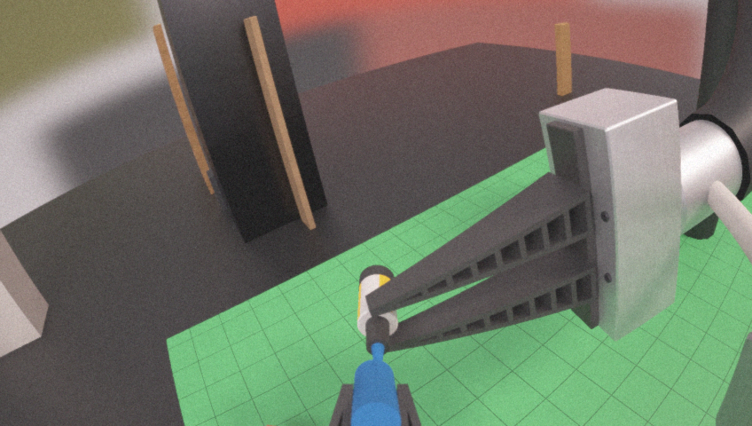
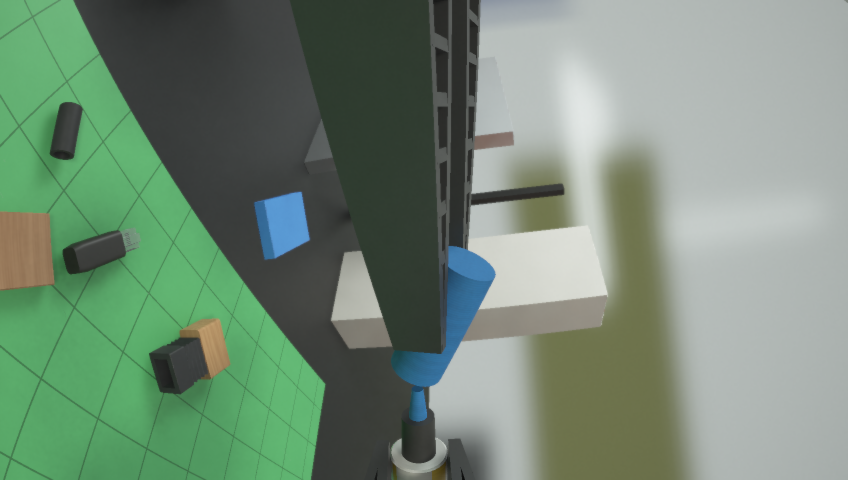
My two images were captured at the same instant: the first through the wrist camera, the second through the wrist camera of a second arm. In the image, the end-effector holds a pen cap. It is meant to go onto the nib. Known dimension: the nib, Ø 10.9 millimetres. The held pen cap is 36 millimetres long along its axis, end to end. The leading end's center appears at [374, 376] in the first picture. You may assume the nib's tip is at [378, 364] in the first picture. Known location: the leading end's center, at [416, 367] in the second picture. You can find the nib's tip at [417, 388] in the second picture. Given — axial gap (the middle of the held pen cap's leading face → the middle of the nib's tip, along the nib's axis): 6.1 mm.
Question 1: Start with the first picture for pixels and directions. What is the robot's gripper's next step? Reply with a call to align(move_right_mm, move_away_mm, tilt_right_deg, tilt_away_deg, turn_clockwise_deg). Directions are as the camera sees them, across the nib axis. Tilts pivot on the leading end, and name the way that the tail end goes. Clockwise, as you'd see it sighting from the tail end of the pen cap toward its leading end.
align(1.5, -0.8, -1, 23, 0)
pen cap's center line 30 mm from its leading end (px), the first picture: [375, 414]
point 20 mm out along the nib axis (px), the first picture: [378, 402]
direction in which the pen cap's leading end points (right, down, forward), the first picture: [-0.01, 0.00, 1.00]
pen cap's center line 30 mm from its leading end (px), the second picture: [458, 282]
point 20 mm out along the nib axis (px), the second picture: [416, 327]
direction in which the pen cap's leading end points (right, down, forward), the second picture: [-0.35, 0.85, 0.39]
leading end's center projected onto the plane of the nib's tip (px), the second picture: [416, 385]
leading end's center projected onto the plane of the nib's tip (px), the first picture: [374, 365]
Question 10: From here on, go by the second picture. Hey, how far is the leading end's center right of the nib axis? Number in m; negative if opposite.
-0.0002
